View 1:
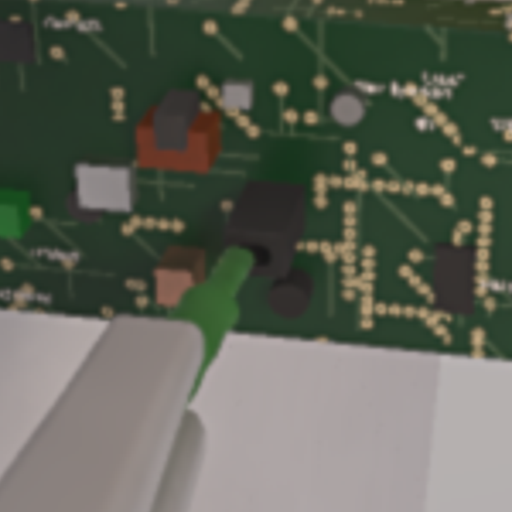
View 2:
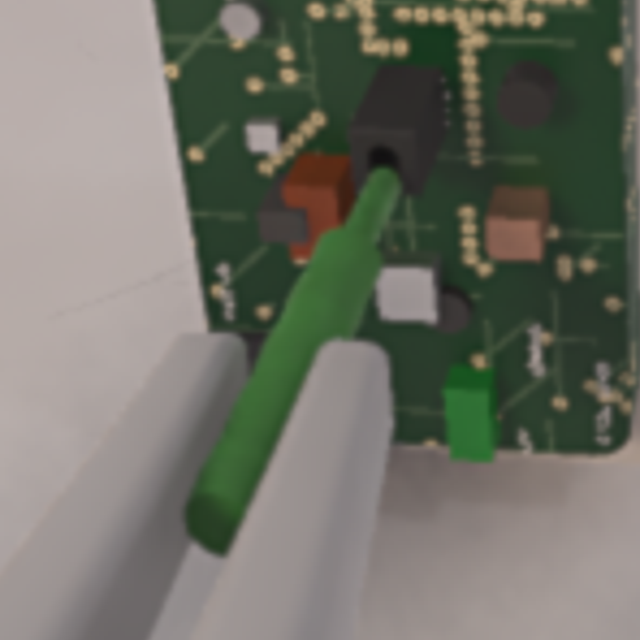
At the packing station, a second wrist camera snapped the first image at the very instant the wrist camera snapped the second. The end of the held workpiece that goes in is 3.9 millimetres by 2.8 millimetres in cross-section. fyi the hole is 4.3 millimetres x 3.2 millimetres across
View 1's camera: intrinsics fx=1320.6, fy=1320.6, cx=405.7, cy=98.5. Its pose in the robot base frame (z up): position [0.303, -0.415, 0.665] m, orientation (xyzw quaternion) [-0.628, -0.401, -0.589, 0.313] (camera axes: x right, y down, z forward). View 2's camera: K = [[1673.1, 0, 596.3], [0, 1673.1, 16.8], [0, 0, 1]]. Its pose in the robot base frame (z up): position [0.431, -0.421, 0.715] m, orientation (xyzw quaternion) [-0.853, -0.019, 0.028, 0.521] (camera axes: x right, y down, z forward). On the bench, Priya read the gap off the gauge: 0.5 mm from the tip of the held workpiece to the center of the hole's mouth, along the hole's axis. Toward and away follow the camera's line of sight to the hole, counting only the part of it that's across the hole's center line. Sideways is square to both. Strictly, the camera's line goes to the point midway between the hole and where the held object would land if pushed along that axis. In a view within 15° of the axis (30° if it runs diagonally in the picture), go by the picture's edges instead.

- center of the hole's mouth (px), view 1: (254, 255)
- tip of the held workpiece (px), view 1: (238, 257)
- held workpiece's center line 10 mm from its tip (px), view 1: (213, 299)
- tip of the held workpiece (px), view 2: (385, 184)
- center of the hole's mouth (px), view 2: (383, 165)
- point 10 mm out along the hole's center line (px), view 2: (356, 224)
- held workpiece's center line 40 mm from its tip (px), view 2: (237, 490)
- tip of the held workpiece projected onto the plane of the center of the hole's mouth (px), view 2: (386, 181)
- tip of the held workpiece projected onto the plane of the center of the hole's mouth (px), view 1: (239, 255)
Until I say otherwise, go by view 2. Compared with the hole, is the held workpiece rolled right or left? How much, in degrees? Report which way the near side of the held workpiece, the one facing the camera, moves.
right, 3.0°
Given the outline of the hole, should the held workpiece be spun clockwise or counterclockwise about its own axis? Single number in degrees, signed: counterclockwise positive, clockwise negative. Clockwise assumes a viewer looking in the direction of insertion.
+3.0
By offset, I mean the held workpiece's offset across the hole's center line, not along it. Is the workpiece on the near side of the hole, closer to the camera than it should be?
No
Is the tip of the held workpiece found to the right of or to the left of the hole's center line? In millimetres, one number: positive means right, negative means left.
+0.9
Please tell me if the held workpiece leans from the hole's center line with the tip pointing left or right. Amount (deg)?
right, 1.1°
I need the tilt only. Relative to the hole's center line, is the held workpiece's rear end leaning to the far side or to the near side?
far side
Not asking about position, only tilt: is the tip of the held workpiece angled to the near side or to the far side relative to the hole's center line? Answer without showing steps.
near side
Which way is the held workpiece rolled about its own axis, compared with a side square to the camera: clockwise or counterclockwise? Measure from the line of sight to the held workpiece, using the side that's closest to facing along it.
counterclockwise
